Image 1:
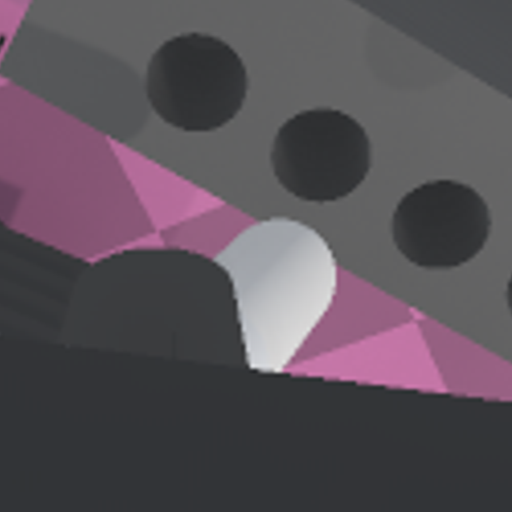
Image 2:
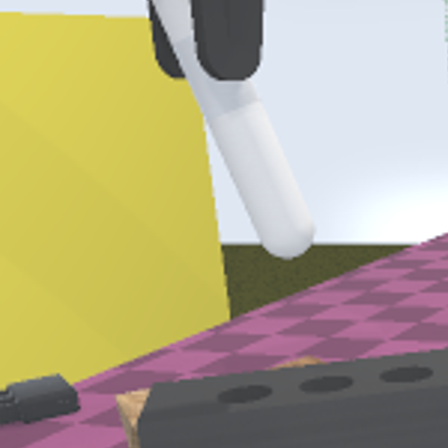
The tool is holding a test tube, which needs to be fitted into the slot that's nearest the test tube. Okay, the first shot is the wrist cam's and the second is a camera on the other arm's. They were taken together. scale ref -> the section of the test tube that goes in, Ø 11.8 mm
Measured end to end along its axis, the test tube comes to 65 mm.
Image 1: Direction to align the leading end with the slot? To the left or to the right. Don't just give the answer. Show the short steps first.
Leading end at (291, 261), slot at (321, 156)
Gap along the axis ≈ 29.3 mm
Pushed straight in, it lands at (295, 150)
Its miss has a component of 25.4 px to the left
Scale that way ≈ 8.18 px/mm
Offset = 25.4 / 8.18 = 3.1 mm
=> Right

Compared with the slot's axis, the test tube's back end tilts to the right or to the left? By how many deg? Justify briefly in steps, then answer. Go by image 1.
Leading end at (291, 261)
10 mm back along its center line: (267, 289)
If it were straight, that would be at (290, 308)
The difference has a component of 22.8 px to the left
At about 10.01 px/mm, that's 22.8 / 10.01 = 2.3 mm
Its back end leans asin(2.3 / 10) = 13° that way, so its leading end points to the right
=> 13° left

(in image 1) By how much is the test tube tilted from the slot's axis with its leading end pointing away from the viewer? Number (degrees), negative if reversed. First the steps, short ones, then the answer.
Leading end at (291, 261)
10 mm back along its center line: (267, 289)
If it were straight, that would be at (290, 308)
The difference has a component of 16.9 px toward the viewer
At about 8.74 px/mm, that's 16.9 / 8.74 = 1.9 mm
Its back end leans asin(1.9 / 10) = 11° that way, so its leading end points away from the viewer
=> 11

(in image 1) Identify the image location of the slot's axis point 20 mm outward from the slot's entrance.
(321, 229)

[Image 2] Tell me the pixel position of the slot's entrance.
(326, 384)

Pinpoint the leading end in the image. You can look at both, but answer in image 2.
(297, 255)

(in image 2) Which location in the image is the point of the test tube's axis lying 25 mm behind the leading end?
(248, 143)

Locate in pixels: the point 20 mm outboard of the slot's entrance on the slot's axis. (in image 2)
(316, 295)

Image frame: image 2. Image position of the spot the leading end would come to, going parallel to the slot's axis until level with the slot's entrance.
(312, 387)

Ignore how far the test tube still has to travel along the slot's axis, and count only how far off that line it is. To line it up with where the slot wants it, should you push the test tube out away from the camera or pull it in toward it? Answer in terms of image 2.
Push out

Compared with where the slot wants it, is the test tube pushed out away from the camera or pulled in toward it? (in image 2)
Pulled in
